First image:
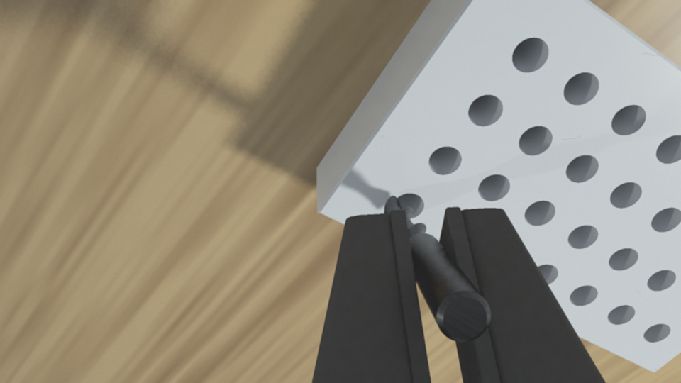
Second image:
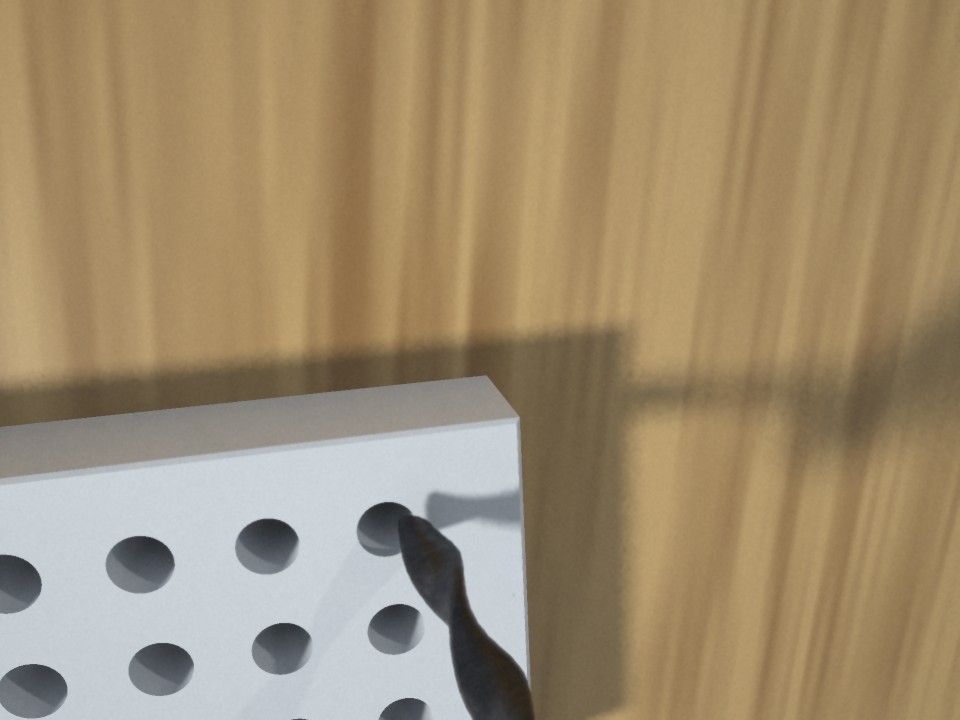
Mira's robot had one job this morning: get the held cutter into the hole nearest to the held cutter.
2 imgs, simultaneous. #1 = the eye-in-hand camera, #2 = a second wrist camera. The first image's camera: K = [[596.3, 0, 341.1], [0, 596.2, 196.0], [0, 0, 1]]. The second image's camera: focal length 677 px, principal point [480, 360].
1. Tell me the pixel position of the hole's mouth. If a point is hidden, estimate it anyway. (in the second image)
[387, 529]

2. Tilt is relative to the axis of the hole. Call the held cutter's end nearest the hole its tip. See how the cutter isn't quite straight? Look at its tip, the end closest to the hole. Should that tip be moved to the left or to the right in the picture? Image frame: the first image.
Right

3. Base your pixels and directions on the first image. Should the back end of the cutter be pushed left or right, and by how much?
Left, 5°

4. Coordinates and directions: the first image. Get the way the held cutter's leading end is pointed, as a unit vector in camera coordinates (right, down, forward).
[-0.03, -0.17, 0.99]

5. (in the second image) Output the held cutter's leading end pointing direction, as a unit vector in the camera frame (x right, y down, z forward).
[-0.41, -0.52, 0.75]

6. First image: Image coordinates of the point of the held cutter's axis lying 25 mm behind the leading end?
[410, 234]

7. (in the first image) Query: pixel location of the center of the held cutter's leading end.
[394, 208]

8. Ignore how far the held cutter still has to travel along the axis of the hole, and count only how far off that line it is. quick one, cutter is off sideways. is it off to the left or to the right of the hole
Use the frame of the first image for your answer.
to the left

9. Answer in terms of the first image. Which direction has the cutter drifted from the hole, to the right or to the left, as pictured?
It has drifted to the left.

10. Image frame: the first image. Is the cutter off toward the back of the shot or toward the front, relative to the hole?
Toward the front

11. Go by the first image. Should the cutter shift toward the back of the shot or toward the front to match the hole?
Toward the back

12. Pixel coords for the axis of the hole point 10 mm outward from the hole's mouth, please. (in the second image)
[393, 573]

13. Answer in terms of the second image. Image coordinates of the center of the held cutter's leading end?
[416, 527]

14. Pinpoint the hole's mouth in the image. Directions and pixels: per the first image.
[408, 206]

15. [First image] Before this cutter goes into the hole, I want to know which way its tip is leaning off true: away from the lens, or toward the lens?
Away from the lens

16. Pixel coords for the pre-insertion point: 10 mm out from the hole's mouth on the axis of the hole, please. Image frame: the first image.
[414, 232]

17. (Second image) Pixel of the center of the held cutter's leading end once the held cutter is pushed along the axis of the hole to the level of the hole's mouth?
[414, 518]

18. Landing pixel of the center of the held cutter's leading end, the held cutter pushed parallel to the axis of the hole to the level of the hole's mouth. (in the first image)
[393, 203]

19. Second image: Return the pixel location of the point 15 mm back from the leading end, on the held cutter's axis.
[466, 631]
